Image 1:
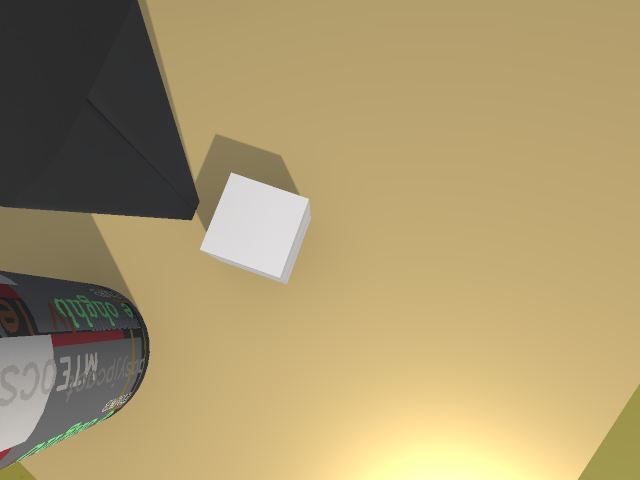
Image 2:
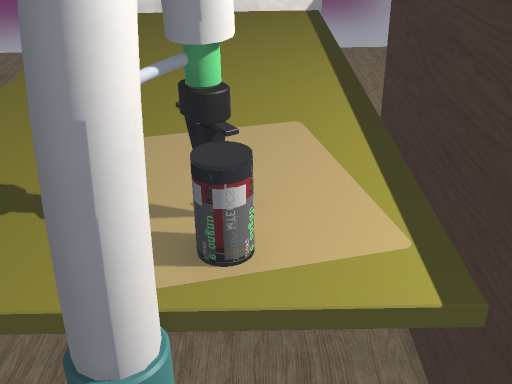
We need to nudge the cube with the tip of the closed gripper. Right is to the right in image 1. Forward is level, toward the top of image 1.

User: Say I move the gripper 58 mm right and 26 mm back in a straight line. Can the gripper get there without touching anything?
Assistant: No.
